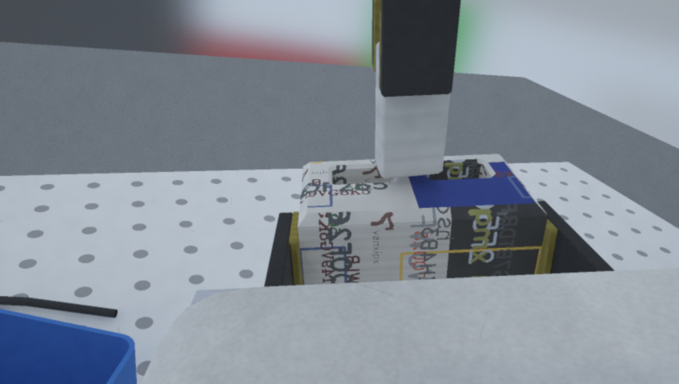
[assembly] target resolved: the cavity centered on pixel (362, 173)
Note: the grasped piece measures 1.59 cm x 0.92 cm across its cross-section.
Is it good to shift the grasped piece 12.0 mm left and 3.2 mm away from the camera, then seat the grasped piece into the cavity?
Not yet. Tilt the grasped piece's rear end 4 deg away from the camera, pivoting on its tip. Turn it 6 deg clockwise, as seen from its rear end. Then make that move, and guide it straight in.

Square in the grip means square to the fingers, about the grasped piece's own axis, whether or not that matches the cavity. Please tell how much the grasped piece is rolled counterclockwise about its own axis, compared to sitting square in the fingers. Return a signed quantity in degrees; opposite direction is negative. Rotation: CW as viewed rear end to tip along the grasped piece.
6

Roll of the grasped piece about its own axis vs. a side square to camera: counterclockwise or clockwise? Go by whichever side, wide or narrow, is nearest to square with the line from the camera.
Counterclockwise

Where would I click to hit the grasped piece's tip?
(407, 169)

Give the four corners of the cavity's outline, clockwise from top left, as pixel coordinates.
(331, 166), (390, 164), (395, 180), (331, 183)

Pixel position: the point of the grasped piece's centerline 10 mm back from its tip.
(409, 134)

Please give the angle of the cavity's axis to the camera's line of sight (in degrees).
63

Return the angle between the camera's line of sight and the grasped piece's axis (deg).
60

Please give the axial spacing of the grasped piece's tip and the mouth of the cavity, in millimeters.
3.0

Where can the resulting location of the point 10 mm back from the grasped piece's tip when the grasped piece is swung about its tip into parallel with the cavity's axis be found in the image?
(409, 132)

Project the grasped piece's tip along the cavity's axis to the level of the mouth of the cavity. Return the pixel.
(407, 179)

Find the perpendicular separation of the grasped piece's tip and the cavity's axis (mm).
12.4
